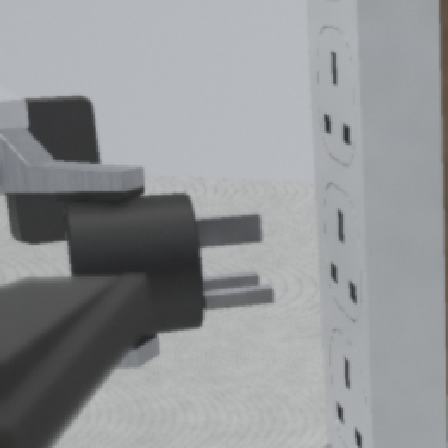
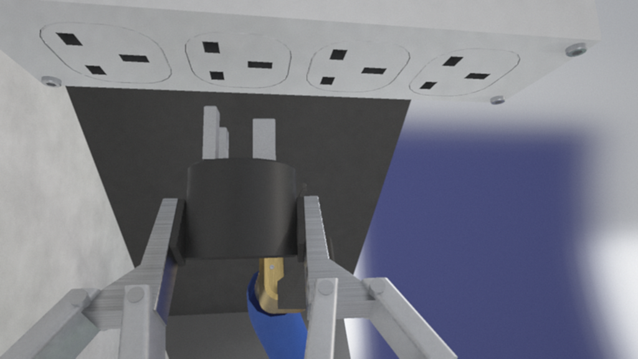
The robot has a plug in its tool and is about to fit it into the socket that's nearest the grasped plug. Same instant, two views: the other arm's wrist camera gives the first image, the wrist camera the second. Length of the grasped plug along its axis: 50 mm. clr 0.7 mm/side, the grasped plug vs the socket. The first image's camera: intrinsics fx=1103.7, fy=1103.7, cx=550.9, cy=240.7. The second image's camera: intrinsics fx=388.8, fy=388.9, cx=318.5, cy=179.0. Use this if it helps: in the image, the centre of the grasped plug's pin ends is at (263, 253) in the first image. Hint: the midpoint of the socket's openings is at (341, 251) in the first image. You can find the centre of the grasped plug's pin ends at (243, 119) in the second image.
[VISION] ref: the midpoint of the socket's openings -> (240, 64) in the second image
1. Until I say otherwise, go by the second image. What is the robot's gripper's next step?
Turn the plug 4.6° clockwise, as seen from its tail end. Move the plug 2 mm left. Then guide it straight in.
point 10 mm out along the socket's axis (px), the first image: (307, 254)
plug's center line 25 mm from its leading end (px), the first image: (170, 262)
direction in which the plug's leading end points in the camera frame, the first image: [0.91, -0.10, 0.41]
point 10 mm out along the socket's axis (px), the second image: (239, 88)
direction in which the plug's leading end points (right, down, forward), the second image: [-0.03, -0.98, 0.19]
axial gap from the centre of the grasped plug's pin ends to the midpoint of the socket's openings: 22 mm
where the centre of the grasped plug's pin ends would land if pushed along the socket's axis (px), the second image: (244, 63)
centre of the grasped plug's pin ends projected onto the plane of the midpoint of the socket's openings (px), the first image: (341, 245)
